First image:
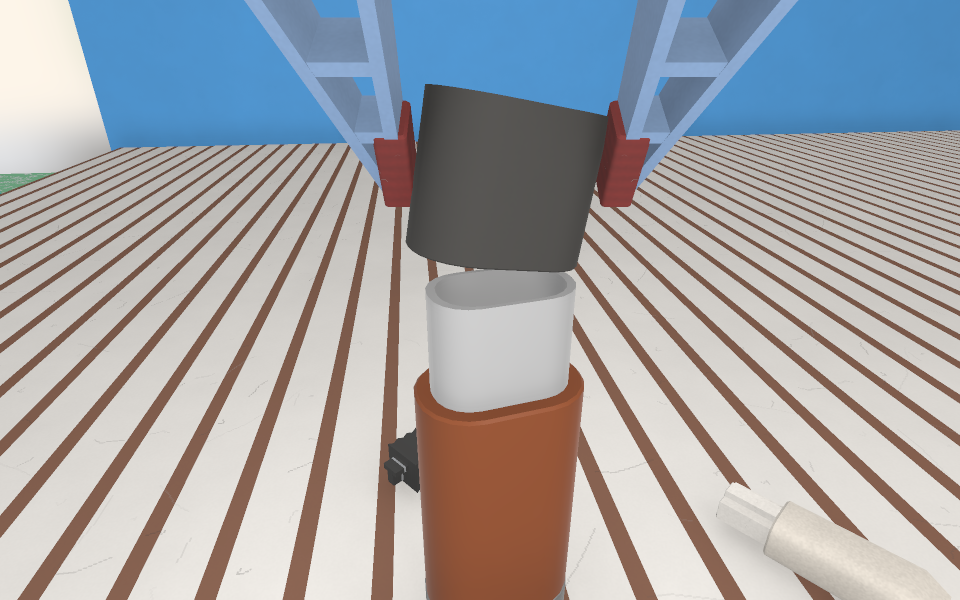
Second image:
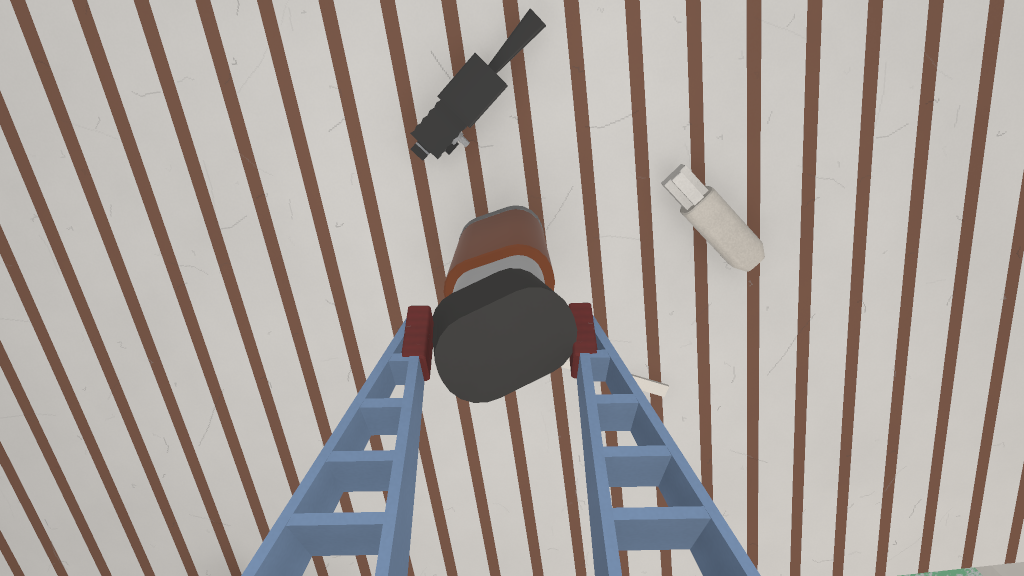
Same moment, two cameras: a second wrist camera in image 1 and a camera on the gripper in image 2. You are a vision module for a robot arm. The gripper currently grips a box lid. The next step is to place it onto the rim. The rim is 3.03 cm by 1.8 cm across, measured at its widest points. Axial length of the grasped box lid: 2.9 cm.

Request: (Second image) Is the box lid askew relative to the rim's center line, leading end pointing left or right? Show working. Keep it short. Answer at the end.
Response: Leading end at (491, 316)
20 mm back along its center line: (501, 335)
If it were straight, that would be at (489, 345)
The difference has a component of 12.1 px right
At about 4.01 px/mm, that's 12.1 / 4.01 = 3.0 mm
Its rear end leans asin(3.0 / 20) = 9° that way, so its leading end points left
Answer: Left

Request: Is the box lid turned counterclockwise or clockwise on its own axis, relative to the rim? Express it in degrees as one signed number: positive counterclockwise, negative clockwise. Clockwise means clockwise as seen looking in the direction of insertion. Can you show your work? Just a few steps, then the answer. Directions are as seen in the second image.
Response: Across its leading end, its midline runs from (436, 343) to (545, 290)
Matched to the rim, that would run from (434, 339) to (547, 294)
So it's rolled about 4° counterclockwise
Answer: 4

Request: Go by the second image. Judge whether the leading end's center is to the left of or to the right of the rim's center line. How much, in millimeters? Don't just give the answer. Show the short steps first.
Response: Leading end at (491, 316), rim at (497, 312)
Gap along the axis ≈ 6.2 mm
Pushed straight on, it lands at (491, 308)
Its miss has a component of 6.3 px left
Scale that way ≈ 3.41 px/mm
Offset = 6.3 / 3.41 = 1.8 mm
Answer: Left, 1.8 mm

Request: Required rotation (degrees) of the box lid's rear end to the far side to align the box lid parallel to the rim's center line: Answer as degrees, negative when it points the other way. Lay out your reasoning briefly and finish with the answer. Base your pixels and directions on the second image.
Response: Leading end at (491, 316)
20 mm back along its center line: (501, 335)
If it were straight, that would be at (489, 345)
The difference has a component of 10.1 px to the near side
At about 3.68 px/mm, that's 10.1 / 3.68 = 2.7 mm
Its rear end leans asin(2.7 / 20) = 8° that way, so its leading end points to the far side
Answer: 8

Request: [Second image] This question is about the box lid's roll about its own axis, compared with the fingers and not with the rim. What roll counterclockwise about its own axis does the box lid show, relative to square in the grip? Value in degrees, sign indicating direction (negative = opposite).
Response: 23

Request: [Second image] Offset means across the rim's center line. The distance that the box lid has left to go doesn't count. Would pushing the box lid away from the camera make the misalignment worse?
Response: No

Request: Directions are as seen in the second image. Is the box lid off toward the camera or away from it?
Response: toward

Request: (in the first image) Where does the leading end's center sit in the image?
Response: (492, 254)

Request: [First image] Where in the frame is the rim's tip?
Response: (501, 285)

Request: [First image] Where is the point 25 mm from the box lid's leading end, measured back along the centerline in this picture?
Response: (516, 122)

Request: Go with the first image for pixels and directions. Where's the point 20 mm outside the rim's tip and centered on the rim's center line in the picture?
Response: (503, 185)

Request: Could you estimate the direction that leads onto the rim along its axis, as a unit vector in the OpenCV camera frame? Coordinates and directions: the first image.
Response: [0.00, 0.90, 0.44]

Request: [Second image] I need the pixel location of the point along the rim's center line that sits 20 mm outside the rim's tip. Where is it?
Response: (496, 340)

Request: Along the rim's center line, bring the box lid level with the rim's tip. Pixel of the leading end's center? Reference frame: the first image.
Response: (492, 282)
